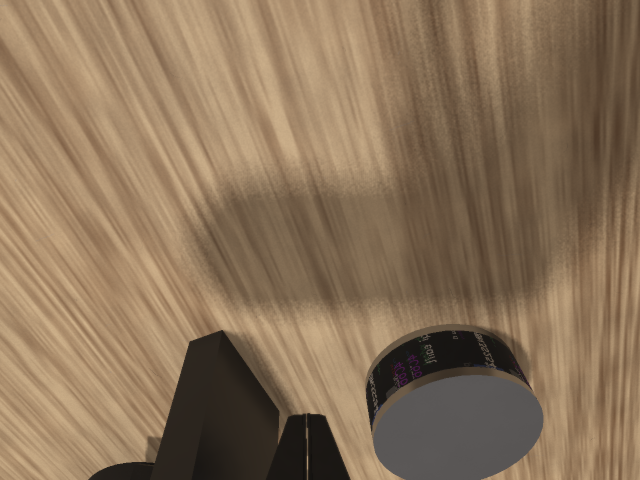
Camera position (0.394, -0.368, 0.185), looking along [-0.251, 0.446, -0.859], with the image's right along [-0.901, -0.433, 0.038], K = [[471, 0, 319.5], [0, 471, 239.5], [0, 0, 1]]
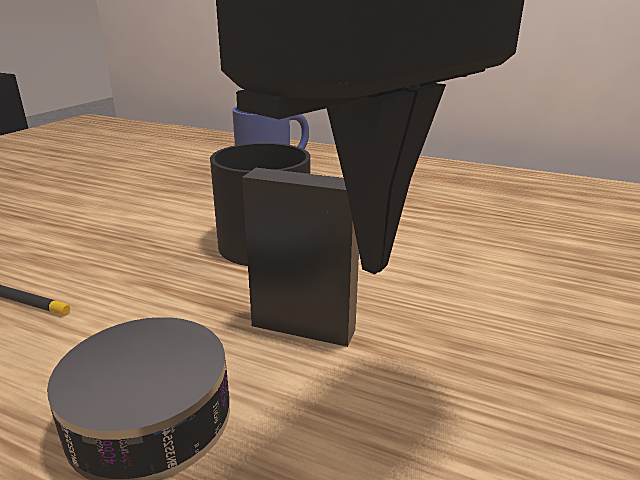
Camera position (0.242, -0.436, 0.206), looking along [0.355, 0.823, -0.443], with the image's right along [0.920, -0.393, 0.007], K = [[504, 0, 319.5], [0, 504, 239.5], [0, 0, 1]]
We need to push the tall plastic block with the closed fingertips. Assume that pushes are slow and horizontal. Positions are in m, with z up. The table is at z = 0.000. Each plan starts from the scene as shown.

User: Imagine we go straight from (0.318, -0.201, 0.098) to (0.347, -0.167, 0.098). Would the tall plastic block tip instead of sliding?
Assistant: Yes

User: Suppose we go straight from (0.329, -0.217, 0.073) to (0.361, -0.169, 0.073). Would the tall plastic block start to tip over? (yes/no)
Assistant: yes
